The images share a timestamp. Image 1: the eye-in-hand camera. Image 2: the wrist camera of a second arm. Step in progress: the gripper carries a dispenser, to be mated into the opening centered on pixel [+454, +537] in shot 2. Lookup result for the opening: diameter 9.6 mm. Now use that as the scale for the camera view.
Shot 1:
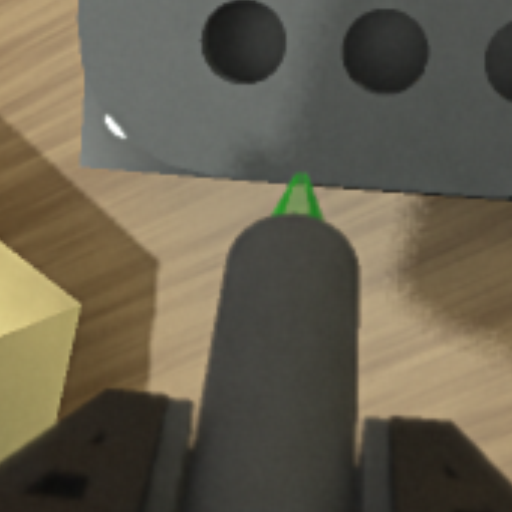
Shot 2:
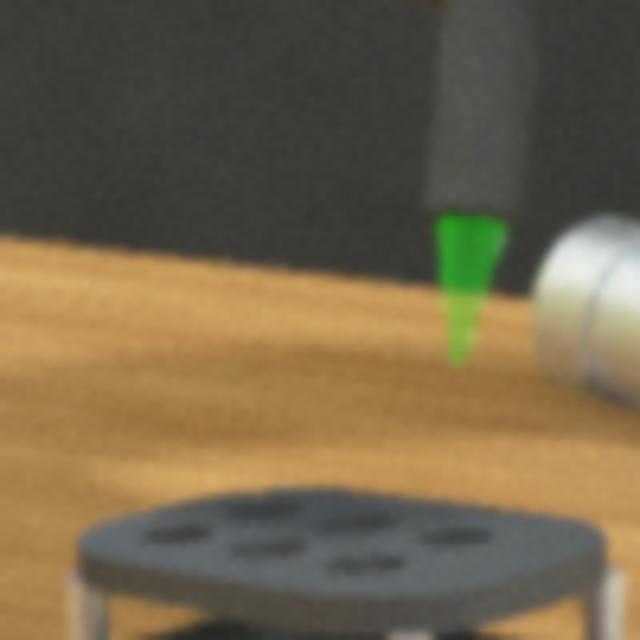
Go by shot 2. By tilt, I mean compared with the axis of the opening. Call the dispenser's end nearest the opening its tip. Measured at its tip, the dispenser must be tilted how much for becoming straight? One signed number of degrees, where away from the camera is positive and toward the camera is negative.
+16°

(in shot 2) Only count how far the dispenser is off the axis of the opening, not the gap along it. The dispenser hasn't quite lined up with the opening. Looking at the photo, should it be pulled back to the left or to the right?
It should be pulled back to the left.

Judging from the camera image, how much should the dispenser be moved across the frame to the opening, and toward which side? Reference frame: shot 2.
1.5 mm toward the left

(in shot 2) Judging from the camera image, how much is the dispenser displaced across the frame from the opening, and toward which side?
1.5 mm toward the right

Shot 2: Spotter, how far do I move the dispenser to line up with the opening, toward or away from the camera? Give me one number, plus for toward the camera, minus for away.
+15.2 mm

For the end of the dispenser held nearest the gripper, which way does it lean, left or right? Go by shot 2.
right
